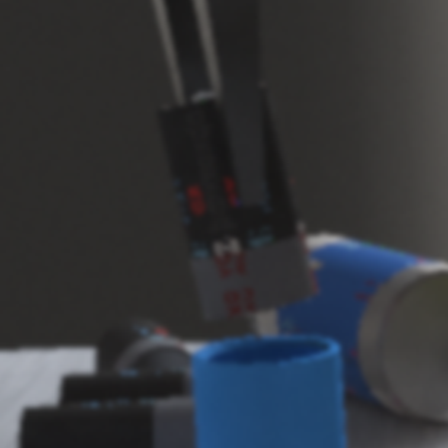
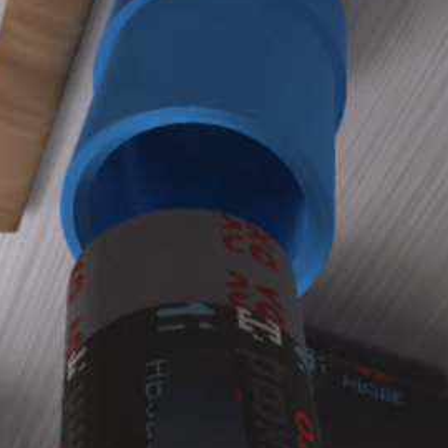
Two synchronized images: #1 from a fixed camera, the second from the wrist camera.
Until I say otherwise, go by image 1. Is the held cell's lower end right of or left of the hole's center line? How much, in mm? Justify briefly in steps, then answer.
Tip at (262, 306), hole at (265, 350)
Gap along the axis ≈ 11.8 mm
Pushed straight in, it lands at (264, 347)
Its miss has a component of 0.4 px left
Scale that way ≈ 3.54 px/mm
Offset = 0.4 / 3.54 = 0.1 mm
Final answer: 0.1 mm left

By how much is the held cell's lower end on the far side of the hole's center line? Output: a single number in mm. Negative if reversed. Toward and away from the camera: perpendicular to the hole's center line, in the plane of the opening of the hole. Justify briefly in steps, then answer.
Image 1: tip at (262, 306), hole at (265, 350)
Image 2: tip at (181, 292), hole at (195, 225)
Let g be the gap along the axis, d the offset away from image 1's camera, and s the offset to the right in image 1
s ≈ -0.1 mm
In image 1 it looks 12.3 mm out along the axis: 0.98 g + 0.19 d = 12.3
In image 2 it looks 9.9 mm out along the axis: 0.59 g + 0.8 d - 0.1 s = 9.9
Solving: g = 11.8 mm, d = 3.6 mm
Final answer: +3.6

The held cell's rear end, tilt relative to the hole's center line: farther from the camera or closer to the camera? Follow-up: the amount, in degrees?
4° farther

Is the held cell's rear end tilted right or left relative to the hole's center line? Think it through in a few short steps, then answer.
Tip at (262, 306)
50 mm back along its center line: (221, 134)
If it were straight, that would be at (250, 130)
The difference has a component of 30.0 px left
At about 3.54 px/mm, that's 30.0 / 3.54 = 8.5 mm
Its rear end leans asin(8.5 / 50) = 10° that way, so its tip points right
Final answer: Left

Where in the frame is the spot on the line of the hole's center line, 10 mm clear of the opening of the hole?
(262, 315)

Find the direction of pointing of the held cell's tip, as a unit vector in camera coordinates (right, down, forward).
[0.23, 0.97, 0.00]

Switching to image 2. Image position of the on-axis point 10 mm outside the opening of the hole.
(188, 266)

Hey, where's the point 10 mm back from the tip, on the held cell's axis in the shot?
(184, 344)

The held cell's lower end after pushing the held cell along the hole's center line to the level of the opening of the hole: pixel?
(190, 244)

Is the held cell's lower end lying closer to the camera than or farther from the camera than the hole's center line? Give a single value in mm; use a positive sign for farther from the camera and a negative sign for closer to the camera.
+3.7

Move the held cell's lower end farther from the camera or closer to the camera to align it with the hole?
Closer
